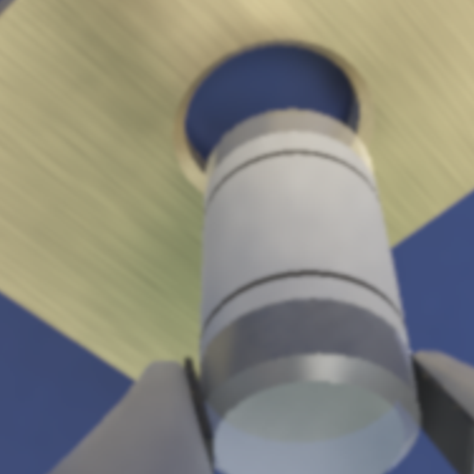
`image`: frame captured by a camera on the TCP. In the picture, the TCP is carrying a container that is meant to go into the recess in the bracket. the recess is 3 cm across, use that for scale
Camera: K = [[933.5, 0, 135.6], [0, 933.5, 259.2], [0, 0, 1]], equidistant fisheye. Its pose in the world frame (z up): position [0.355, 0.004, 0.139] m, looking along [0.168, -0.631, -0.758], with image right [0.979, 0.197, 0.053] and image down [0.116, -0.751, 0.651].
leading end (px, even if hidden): (288, 174)
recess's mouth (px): (275, 130)
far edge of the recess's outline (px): (296, 198)
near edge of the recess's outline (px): (251, 55)
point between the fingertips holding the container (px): (297, 379)
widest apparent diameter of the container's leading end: 139 px
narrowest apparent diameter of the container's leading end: 114 px
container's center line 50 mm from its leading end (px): (308, 428)
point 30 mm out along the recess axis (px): (311, 247)
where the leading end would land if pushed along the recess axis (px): (274, 131)
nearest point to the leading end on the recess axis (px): (289, 174)
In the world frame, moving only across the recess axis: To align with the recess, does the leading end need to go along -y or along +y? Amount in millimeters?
+y, 0.1 mm
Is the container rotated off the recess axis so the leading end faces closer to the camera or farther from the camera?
farther
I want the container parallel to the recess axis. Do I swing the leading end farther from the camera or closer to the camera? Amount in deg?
closer, 3°
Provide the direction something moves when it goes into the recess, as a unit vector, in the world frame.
[0.00, 0.00, -1.00]
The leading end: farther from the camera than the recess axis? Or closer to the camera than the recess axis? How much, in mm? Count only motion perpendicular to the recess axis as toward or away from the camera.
0.0 mm
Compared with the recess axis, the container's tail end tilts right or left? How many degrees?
left, 7°
